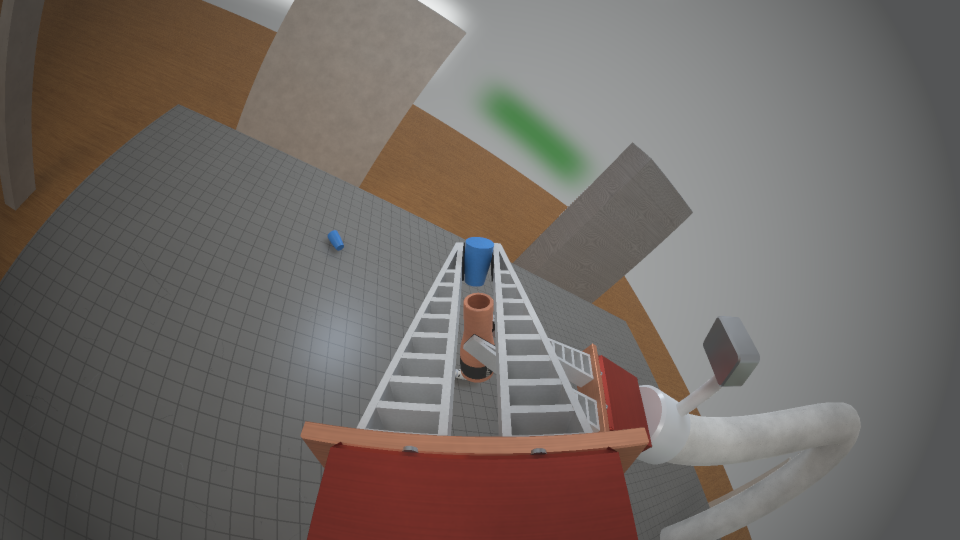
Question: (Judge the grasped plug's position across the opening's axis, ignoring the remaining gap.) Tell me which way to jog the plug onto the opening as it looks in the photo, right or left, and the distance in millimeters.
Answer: Right, 2.6 millimeters
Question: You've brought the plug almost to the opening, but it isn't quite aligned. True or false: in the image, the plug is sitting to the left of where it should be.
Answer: True
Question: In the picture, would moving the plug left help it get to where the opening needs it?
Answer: No
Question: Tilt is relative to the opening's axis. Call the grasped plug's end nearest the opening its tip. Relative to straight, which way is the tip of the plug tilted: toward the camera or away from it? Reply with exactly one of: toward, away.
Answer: toward
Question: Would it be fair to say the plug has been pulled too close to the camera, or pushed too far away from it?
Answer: pulled
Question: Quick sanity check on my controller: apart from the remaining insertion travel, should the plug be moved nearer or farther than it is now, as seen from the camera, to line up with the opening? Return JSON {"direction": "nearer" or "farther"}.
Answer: {"direction": "farther"}
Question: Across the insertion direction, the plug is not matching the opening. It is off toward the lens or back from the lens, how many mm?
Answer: Toward the lens, 19.9 mm.
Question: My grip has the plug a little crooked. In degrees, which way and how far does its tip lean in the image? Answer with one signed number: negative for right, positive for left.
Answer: 6°
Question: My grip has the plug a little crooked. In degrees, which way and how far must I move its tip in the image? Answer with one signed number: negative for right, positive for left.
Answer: -6°
